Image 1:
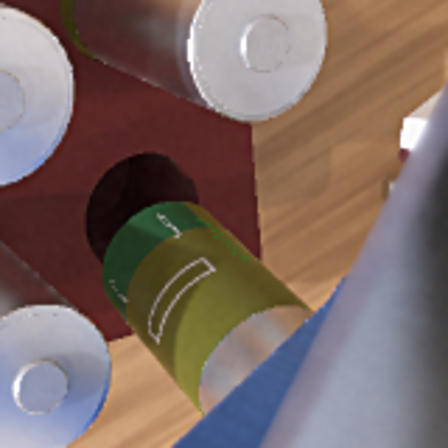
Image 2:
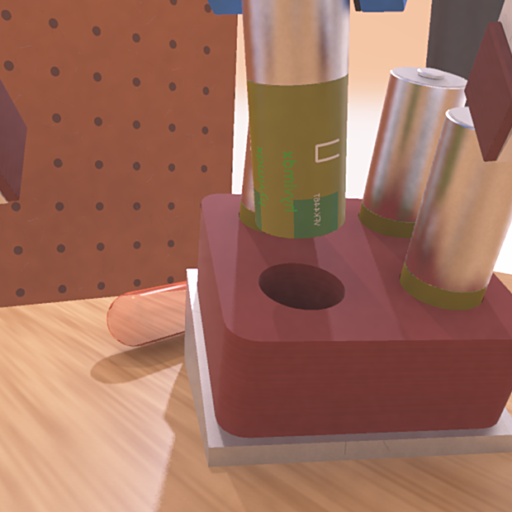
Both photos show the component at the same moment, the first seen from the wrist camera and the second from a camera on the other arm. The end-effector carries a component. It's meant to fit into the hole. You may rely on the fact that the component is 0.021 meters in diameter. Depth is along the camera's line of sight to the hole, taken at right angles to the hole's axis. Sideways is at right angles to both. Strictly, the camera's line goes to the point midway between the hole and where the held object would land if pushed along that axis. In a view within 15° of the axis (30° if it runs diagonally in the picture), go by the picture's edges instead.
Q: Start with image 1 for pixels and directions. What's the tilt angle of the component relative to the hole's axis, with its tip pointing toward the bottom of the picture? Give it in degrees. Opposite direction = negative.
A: -9
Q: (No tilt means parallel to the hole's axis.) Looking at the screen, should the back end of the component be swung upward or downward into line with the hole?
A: upward
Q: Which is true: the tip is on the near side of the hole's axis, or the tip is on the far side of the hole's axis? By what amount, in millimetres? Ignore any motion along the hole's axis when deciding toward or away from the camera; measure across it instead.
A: 2.0 mm to the near side
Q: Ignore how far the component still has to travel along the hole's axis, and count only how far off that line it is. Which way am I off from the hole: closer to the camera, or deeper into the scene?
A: Closer to the camera.
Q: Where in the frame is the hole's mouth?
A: [143, 215]
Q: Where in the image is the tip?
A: [162, 260]
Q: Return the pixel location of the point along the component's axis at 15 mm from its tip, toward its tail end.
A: [207, 309]
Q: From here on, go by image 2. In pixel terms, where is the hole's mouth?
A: [301, 285]
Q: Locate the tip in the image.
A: [300, 220]
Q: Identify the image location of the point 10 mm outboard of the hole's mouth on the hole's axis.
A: [308, 249]
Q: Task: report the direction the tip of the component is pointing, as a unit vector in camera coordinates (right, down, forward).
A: [0.06, 0.84, 0.54]
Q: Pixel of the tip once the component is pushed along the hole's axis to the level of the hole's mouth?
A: [291, 275]
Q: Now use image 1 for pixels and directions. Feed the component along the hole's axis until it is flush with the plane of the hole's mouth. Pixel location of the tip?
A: [120, 231]
